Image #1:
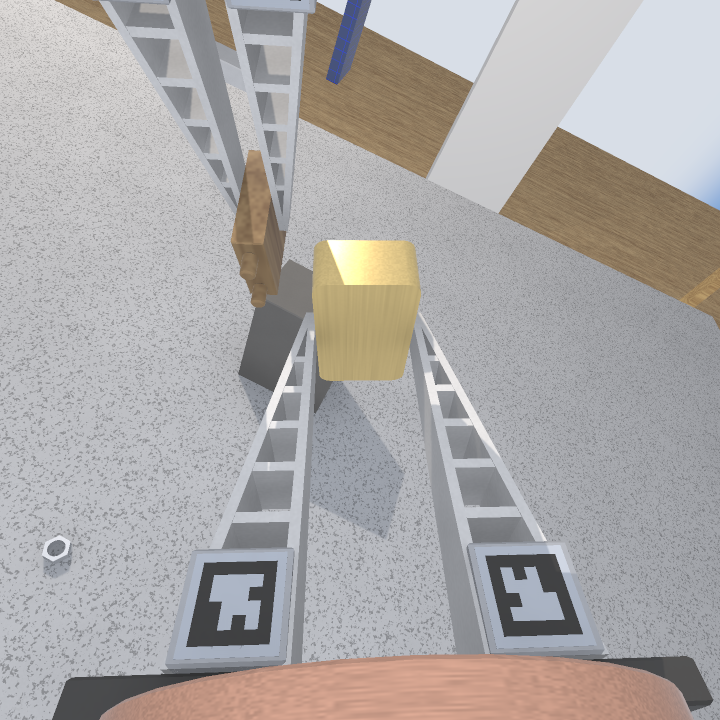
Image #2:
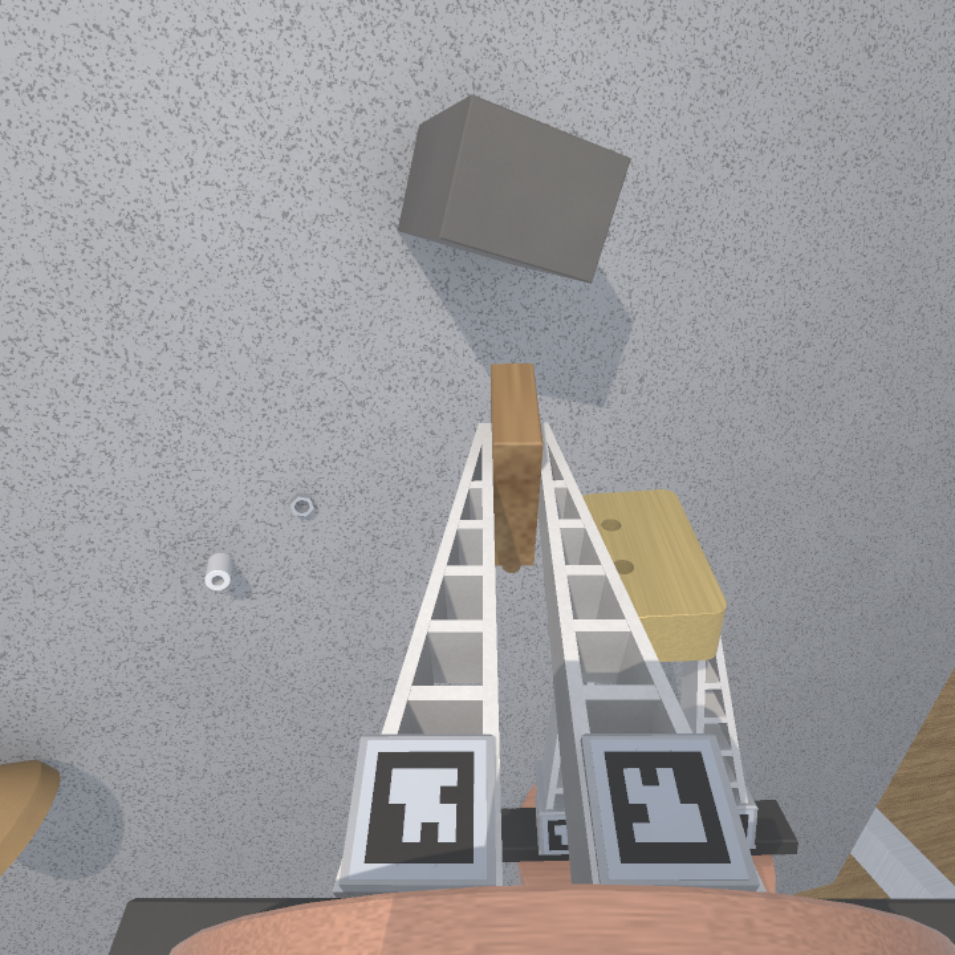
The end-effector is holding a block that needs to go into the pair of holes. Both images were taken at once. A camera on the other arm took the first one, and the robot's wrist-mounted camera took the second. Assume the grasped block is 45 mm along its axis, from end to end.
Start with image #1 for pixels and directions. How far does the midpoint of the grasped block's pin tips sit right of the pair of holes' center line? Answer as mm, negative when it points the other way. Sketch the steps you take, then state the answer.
Tip at (252, 291), pair of holes at (340, 300)
Gap along the axis ≈ 3.5 mm
Pushed straight in, it lands at (251, 300)
Its miss has a component of 88.7 px left
Scale that way ≈ 3.19 px/mm
Offset = 88.7 / 3.19 = 27.8 mm
=> -27.8

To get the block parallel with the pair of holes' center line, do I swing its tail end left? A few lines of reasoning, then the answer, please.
Tip at (252, 291)
30 mm back along its center line: (265, 217)
If it were straight, that would be at (261, 226)
The difference has a component of 4.4 px right
At about 2.92 px/mm, that's 4.4 / 2.92 = 1.5 mm
Its tail end leans asin(1.5 / 30) = 3° that way, so its tip points left
=> yes

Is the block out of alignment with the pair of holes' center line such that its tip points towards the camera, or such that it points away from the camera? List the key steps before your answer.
Tip at (252, 291)
30 mm back along its center line: (265, 217)
If it were straight, that would be at (261, 226)
The difference has a component of 11.1 px towards the camera
At about 2.24 px/mm, that's 11.1 / 2.24 = 5.0 mm
Its tail end leans asin(5.0 / 30) = 10° that way, so its tip points away from the camera
=> away

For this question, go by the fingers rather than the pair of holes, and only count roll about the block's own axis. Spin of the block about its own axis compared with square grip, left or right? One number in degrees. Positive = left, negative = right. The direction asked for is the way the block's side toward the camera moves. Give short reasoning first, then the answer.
Across its tip, its midline runs from (245, 291) to (260, 292)
Square in the fingers, that would run from (245, 291) to (260, 292)
So it's rolled about 0°
=> 0
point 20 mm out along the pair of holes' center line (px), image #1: (340, 254)
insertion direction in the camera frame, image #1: [0.03, 0.85, -0.53]
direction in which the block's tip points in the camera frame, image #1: [-0.05, 0.92, -0.39]
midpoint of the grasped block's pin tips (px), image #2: (510, 541)
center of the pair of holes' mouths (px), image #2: (616, 544)
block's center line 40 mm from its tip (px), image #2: (514, 419)
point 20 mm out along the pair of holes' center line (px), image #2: (620, 482)
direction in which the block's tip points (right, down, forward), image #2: [0.01, 0.74, 0.68]
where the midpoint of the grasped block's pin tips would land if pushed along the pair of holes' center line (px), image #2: (510, 551)

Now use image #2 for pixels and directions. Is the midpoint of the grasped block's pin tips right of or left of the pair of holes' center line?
left
